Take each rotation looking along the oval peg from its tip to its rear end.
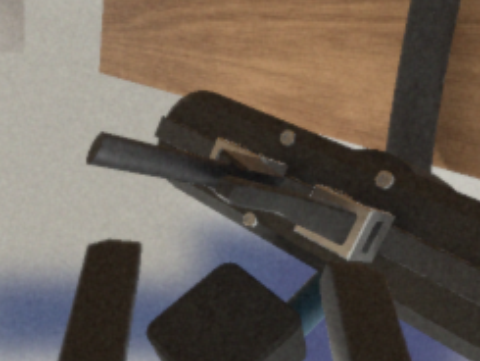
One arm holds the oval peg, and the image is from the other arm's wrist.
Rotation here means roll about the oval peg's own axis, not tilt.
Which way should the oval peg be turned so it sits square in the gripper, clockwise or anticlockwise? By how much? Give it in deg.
10° anticlockwise
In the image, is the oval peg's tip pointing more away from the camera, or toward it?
toward
